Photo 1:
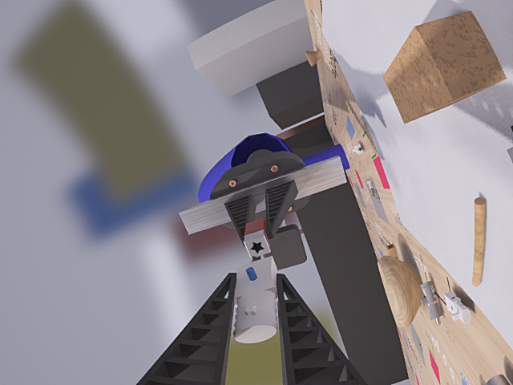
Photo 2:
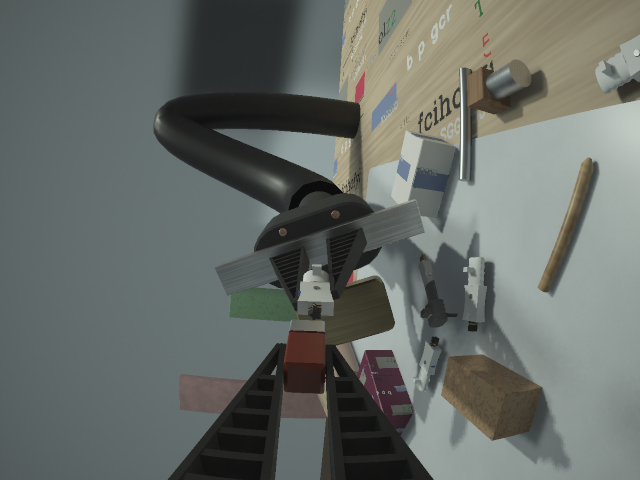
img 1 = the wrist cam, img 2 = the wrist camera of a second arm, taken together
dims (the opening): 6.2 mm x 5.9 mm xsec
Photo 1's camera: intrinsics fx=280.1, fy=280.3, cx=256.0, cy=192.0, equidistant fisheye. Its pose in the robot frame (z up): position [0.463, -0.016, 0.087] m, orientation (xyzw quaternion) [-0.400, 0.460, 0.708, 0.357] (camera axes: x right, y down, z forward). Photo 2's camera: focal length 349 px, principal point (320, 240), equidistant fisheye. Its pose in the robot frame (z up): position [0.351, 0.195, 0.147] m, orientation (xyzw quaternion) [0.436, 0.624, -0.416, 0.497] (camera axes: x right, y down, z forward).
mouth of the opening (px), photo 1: (257, 247)
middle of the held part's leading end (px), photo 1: (256, 260)
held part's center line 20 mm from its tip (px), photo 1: (256, 289)
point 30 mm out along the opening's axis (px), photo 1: (256, 281)
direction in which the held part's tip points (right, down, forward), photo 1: [0.01, -0.28, 0.96]
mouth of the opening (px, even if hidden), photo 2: (307, 333)
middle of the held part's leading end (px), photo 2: (315, 315)
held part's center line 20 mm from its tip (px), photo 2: (316, 293)
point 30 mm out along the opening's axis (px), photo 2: (310, 294)
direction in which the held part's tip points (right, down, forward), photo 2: [-0.01, 0.27, -0.96]
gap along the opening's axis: 24 mm
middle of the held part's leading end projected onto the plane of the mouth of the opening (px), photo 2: (314, 349)
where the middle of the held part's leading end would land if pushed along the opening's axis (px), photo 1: (257, 235)
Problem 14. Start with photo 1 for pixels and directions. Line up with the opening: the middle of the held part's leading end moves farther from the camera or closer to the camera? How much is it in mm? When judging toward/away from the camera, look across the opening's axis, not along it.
6 mm farther
